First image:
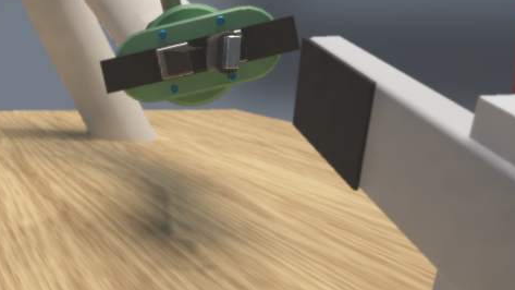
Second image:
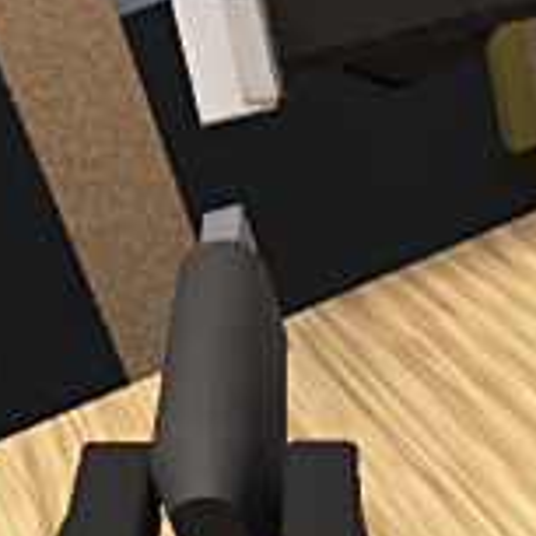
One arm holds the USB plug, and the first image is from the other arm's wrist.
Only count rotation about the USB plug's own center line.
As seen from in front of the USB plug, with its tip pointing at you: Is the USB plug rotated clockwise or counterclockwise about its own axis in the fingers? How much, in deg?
16 degrees clockwise
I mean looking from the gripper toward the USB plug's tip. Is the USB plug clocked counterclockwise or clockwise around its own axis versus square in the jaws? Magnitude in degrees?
16 degrees counterclockwise
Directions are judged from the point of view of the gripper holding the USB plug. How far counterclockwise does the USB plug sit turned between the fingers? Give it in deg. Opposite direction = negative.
16
